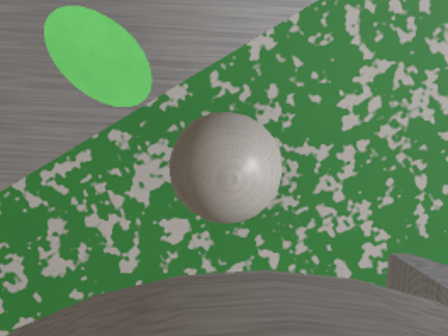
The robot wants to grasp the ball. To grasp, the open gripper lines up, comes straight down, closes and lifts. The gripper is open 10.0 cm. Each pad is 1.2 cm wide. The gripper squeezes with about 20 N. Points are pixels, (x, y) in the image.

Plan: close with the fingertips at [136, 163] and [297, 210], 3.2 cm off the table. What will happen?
It's held firmly, and lifts cleanly.
